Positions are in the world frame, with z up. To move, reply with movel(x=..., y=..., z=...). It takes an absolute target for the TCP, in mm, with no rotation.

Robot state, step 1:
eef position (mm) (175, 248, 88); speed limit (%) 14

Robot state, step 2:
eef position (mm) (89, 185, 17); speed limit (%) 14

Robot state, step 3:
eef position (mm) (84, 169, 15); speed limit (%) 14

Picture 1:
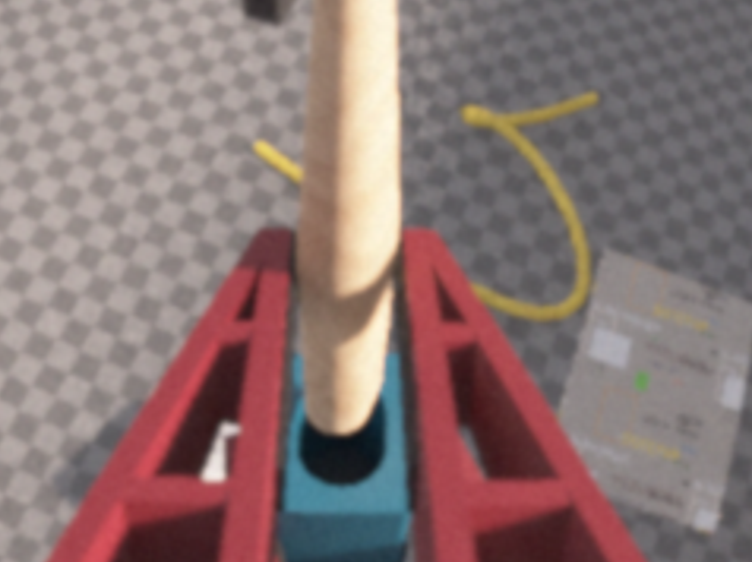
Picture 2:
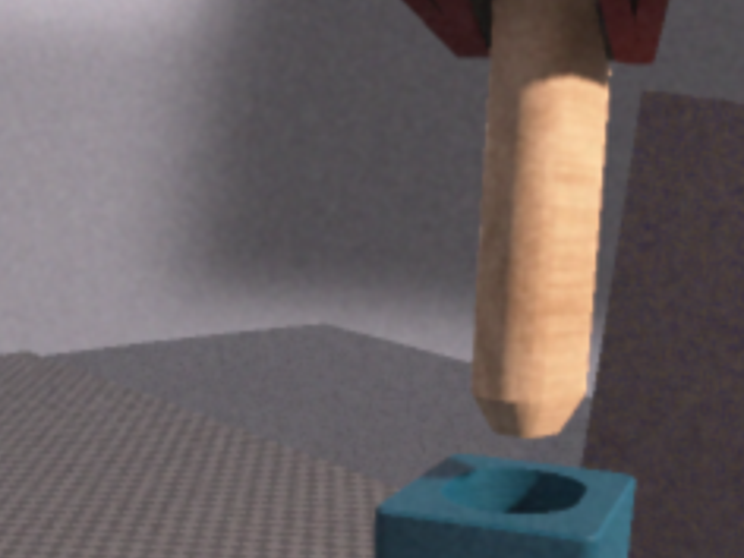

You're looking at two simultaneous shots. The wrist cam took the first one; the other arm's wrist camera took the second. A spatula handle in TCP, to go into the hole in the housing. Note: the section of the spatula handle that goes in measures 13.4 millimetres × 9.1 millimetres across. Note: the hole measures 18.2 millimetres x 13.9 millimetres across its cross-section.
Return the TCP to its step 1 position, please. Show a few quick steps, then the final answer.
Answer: Now at (84, 169, 15)
Move by (91, 79, 73)
x: 84 + 91 = 175
y: 169 + 79 = 248
z: 15 + 73 = 88
=> movel(x=175, y=248, z=88)

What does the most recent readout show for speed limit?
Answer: 14%

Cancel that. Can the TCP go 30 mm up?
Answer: movel(x=84, y=169, z=45)
